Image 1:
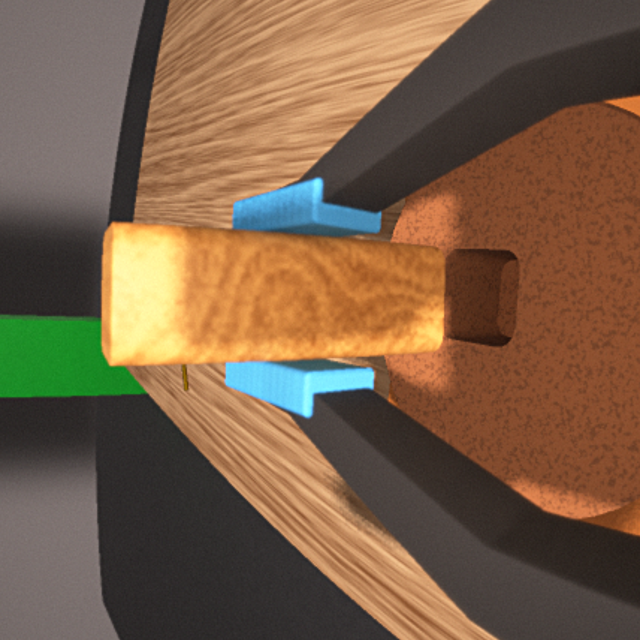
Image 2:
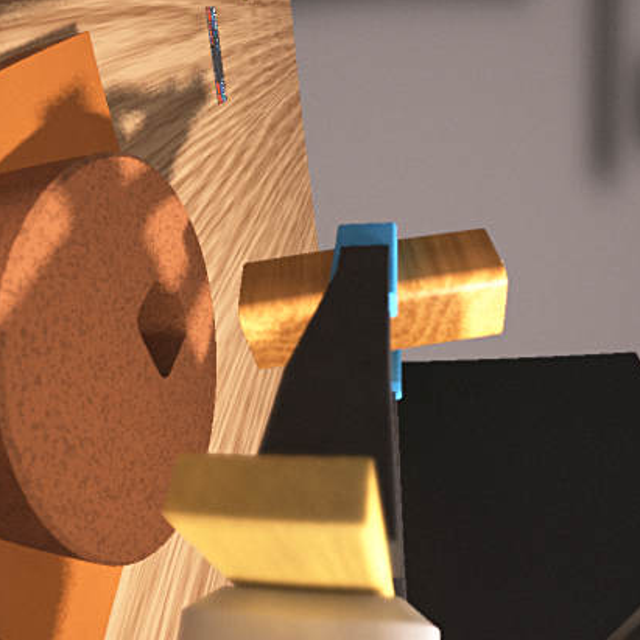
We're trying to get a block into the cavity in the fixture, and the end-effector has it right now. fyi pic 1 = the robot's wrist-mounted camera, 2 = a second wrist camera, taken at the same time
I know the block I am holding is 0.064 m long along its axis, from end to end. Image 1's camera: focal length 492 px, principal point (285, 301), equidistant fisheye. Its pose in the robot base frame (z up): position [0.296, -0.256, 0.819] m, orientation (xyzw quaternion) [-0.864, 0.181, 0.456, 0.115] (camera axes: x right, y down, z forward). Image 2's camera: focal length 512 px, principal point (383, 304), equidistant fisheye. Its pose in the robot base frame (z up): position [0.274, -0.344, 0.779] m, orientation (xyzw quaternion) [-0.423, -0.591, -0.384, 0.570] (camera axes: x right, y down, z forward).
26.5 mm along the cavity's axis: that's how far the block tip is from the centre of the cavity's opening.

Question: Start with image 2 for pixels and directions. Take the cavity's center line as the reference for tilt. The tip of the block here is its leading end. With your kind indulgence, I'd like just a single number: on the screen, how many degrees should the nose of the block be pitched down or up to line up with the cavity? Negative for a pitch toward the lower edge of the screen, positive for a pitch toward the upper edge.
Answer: +7°

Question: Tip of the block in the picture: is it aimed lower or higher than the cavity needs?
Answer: lower

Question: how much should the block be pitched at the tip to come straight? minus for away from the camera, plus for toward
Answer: -5°

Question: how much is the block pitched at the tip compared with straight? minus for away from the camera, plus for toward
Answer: +5°

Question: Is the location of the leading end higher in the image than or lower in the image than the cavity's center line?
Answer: Higher

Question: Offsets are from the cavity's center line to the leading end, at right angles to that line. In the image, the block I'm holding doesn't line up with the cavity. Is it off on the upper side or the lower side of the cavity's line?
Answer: upper

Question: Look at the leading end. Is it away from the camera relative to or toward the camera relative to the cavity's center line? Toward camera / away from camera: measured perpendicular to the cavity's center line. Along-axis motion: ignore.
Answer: Toward

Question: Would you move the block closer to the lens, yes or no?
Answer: No
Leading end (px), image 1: (410, 298)
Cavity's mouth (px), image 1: (477, 296)
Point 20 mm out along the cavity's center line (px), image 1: (429, 292)
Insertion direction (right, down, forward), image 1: [0.83, 0.03, 0.56]
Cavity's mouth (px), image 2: (164, 323)
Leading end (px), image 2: (251, 316)
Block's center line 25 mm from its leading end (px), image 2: (345, 302)
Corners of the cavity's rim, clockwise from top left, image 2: (165, 261), (190, 326), (165, 385), (133, 319)
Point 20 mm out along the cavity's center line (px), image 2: (230, 321)
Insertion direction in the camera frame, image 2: [-1.00, 0.03, 0.06]
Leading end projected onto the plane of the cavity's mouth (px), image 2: (162, 318)
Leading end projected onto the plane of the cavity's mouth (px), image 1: (476, 302)

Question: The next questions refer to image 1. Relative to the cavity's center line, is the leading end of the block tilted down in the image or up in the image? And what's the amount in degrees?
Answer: 2 degrees up

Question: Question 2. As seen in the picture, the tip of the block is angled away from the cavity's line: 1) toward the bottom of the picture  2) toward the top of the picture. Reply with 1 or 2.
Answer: 2

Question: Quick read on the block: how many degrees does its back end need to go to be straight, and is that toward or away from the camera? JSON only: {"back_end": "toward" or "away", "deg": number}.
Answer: {"back_end": "toward", "deg": 8}

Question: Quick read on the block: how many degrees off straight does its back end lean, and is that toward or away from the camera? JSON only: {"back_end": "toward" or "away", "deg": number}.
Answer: {"back_end": "away", "deg": 8}

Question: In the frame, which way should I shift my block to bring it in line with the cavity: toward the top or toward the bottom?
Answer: top
